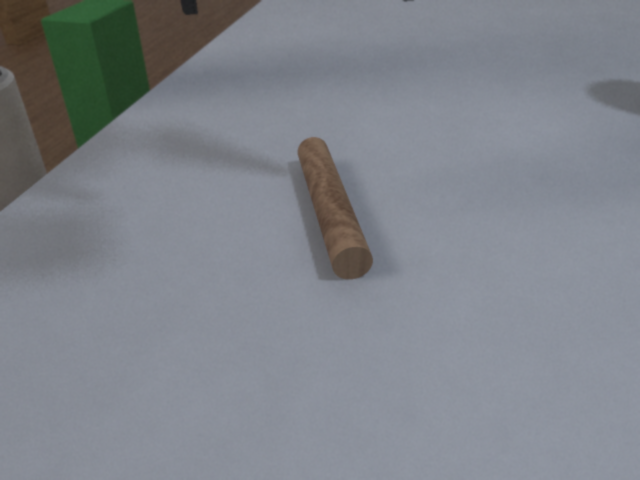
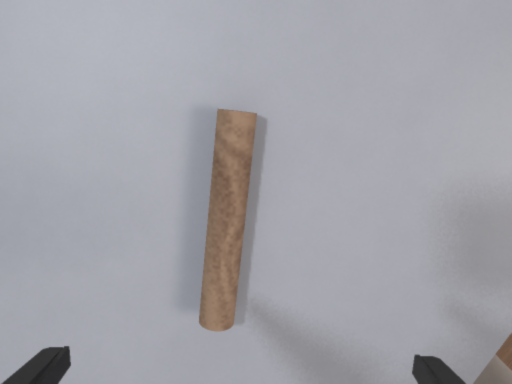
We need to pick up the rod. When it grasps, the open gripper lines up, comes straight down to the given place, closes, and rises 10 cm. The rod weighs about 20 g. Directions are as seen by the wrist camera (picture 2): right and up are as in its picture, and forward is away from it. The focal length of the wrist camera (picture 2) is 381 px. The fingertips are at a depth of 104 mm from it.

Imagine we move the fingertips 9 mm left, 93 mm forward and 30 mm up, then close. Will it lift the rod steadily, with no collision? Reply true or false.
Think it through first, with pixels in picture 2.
Open fingertips: (141, 219) and (321, 225)
Their height above the table: 10 mm
Way in: clear.
The fingers overlap it by 9 mm from their tips.
Width at the pads: 19 mm
Once gripped, the pads press on it about 5° from head-on.
Weight: about 20 g
Center of mass: (226, 222), 1 mm horizontally from the middle of where it's gripped
The pads can hold that.
Answer: true
